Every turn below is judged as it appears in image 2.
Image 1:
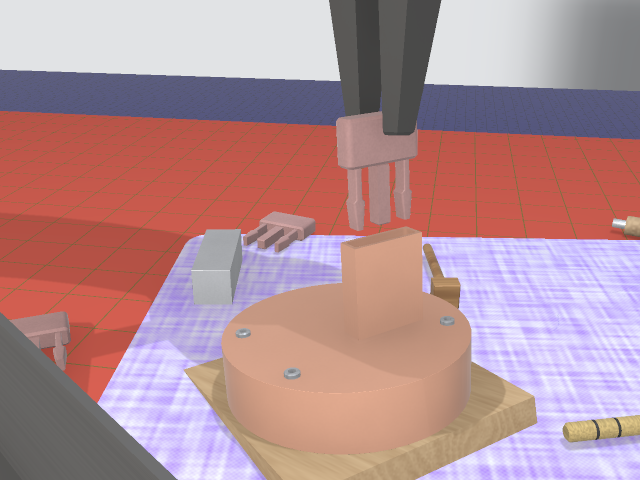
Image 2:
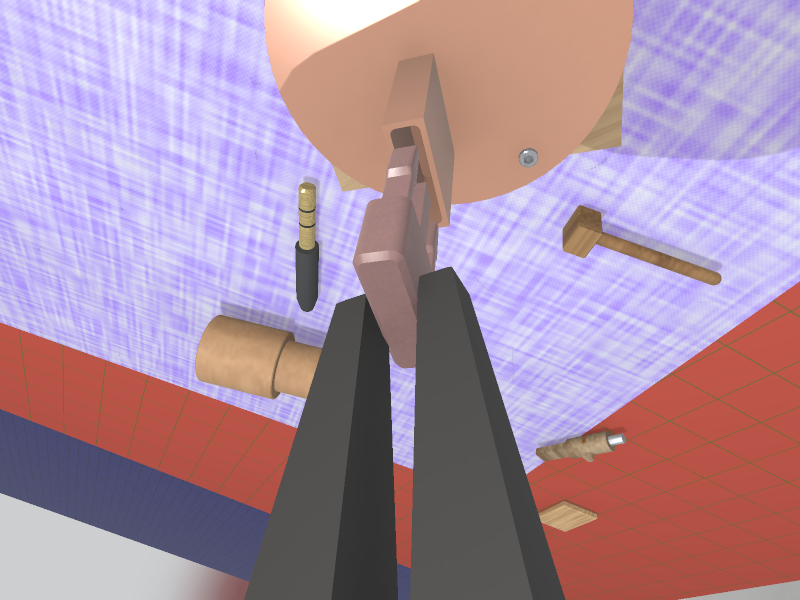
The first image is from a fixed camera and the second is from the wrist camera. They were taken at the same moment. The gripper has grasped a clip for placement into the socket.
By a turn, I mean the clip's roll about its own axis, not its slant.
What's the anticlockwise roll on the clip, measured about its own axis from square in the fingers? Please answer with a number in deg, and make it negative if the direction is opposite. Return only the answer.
-12
